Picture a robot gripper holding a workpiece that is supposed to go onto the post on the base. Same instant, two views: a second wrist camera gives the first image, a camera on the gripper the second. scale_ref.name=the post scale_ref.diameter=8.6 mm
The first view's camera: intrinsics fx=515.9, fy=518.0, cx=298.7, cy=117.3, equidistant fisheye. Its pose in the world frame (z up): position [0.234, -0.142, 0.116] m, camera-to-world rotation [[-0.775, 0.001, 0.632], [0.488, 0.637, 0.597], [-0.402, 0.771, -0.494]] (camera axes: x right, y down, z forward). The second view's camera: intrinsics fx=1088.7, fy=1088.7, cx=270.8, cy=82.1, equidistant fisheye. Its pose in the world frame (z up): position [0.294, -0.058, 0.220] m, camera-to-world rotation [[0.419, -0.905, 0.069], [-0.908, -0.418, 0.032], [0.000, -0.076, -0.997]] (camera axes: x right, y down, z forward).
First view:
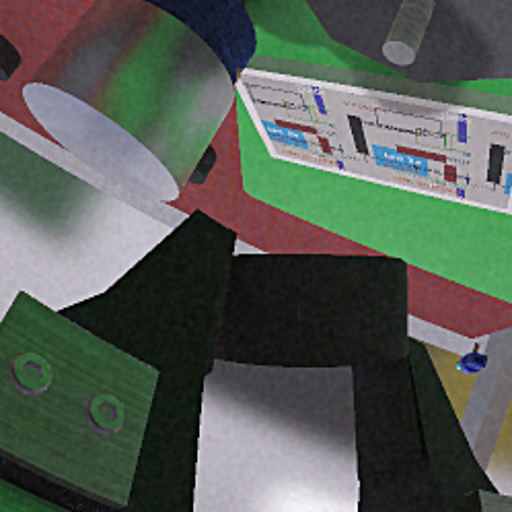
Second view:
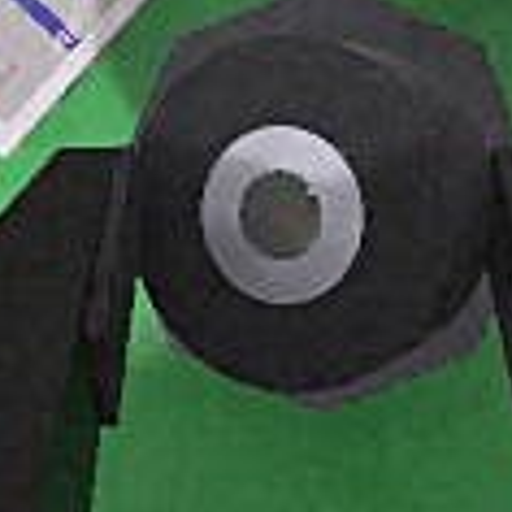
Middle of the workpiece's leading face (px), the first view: (305, 261)
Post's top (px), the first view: (398, 53)
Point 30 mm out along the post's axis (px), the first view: (358, 149)
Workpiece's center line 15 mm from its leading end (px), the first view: (304, 340)
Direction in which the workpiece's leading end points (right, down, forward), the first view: [0.01, -0.94, 0.34]
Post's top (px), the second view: (305, 171)
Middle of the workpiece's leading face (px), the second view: (343, 206)
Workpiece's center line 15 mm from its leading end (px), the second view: (289, 214)
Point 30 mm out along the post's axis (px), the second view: (312, 173)
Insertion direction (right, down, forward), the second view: [0.00, 0.08, 1.00]
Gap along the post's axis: 59 mm
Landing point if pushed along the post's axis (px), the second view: (320, 193)
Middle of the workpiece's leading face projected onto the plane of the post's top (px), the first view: (401, 41)
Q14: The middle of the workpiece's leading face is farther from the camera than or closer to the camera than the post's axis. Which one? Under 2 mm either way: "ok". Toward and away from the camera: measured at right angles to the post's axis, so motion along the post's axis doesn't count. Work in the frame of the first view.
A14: Closer
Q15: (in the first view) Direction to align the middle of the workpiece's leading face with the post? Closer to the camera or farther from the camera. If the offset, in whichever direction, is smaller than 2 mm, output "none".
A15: Farther
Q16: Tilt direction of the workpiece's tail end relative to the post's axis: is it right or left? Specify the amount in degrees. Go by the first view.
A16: Right, 23.7°
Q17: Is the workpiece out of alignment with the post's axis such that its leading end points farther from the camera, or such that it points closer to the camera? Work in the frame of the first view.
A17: Closer
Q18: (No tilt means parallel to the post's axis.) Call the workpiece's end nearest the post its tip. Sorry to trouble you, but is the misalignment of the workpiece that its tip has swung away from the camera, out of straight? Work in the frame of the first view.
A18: No
